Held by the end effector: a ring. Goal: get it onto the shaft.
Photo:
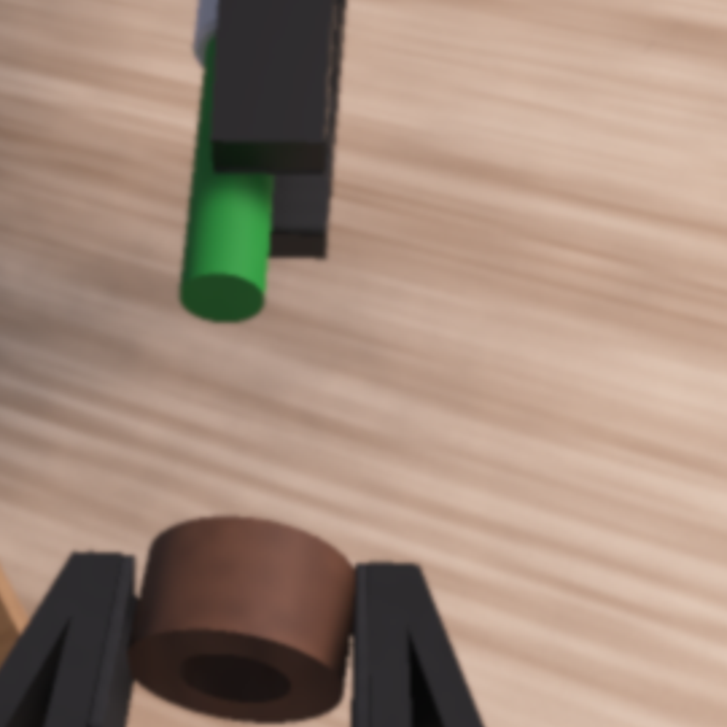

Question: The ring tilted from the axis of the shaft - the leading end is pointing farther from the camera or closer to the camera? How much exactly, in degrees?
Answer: 0°
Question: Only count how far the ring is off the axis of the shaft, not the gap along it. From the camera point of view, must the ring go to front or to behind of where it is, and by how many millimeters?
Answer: To behind, 5 mm
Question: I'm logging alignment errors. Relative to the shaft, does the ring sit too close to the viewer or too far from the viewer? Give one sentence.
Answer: It sits too close to the viewer.
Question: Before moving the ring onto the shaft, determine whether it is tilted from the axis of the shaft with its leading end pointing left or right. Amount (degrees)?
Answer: right, 6°
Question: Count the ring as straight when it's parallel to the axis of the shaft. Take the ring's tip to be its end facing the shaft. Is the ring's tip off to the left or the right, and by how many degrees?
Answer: The right, 6°
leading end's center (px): [253, 566]
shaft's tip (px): [221, 299]
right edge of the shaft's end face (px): [265, 302]
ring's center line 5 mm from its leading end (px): [243, 625]
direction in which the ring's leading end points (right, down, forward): [0.13, -0.77, 0.62]
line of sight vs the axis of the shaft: 55°
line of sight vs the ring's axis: 64°
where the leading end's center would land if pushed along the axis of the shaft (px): [273, 270]
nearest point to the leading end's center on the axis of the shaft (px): [195, 591]
